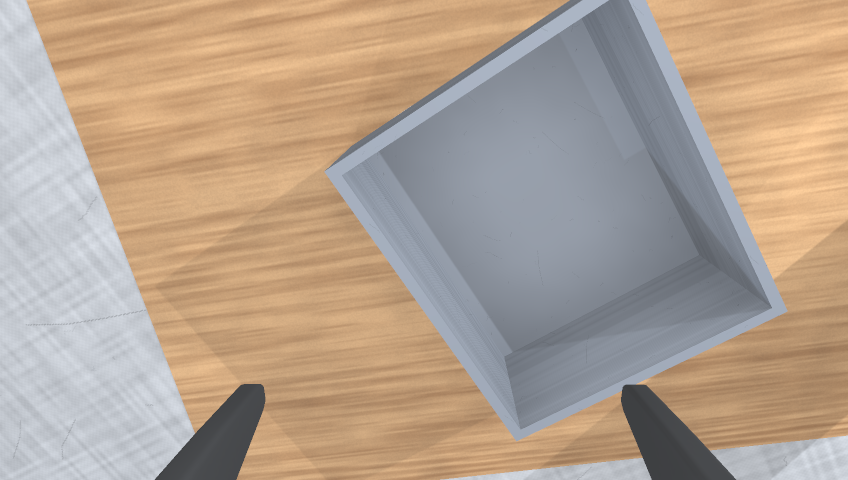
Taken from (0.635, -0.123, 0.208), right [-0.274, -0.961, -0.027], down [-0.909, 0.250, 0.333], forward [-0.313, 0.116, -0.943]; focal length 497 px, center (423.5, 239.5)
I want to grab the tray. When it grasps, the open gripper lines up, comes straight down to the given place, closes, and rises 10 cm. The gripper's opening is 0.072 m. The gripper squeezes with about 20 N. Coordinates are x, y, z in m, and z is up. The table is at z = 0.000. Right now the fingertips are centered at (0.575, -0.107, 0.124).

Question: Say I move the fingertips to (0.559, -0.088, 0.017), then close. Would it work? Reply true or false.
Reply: true

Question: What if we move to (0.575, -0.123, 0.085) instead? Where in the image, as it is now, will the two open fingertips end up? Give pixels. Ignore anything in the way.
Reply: (363, 292) and (627, 290)

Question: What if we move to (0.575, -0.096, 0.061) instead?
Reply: (296, 280) and (518, 279)

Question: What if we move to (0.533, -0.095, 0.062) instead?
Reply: (334, 386) and (540, 387)

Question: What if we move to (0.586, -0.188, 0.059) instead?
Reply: (569, 169) and (813, 166)
